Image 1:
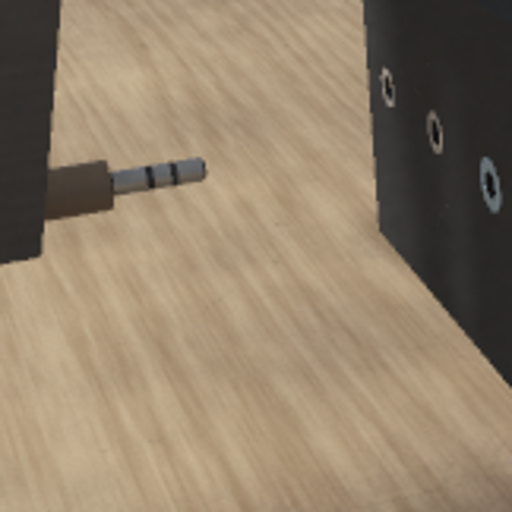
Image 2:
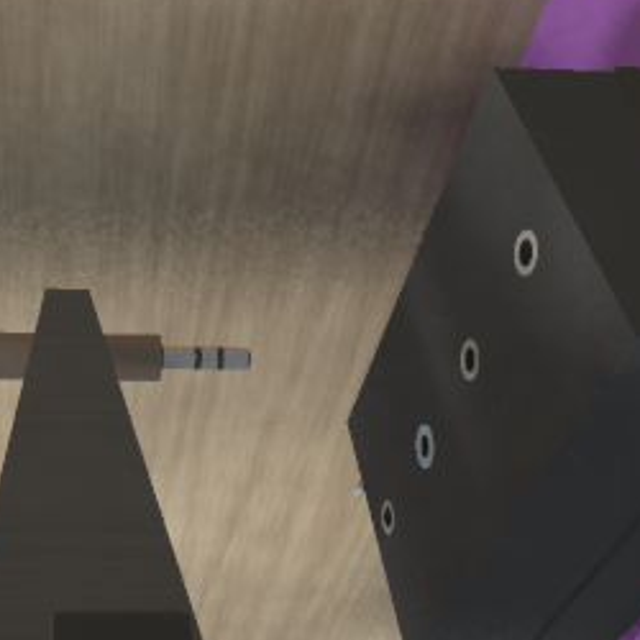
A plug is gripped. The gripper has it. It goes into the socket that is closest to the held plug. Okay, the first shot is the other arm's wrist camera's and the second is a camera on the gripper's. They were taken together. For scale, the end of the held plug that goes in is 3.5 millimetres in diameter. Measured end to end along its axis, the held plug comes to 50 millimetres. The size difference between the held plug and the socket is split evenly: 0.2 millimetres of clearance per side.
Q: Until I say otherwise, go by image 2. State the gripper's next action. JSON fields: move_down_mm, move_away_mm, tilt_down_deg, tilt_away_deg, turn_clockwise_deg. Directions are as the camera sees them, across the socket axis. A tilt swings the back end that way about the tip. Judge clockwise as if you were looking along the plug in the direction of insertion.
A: {"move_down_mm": -0.4, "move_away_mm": 0.3, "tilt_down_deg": 0, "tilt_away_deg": 0, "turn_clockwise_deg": 0}

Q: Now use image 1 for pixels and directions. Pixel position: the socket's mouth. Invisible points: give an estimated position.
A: [435, 132]

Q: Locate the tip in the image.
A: [204, 168]

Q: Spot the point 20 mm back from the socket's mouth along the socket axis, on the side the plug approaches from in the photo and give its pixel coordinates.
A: [305, 154]

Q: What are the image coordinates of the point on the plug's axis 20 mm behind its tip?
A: [66, 192]

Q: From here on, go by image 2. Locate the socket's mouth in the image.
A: [470, 359]

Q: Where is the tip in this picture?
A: [249, 358]

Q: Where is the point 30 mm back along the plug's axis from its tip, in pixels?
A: [55, 356]

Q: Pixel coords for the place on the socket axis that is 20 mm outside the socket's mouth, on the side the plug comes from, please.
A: [344, 357]

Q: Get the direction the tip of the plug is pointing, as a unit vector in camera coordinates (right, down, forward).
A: [1.00, 0.01, 0.05]

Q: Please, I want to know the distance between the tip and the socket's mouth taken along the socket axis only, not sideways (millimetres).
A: 35 mm

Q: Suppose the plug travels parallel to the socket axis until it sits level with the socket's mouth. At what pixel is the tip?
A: [470, 362]

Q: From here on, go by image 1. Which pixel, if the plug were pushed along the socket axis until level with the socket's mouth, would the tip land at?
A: [435, 129]

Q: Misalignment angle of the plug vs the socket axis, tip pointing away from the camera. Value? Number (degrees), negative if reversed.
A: 0
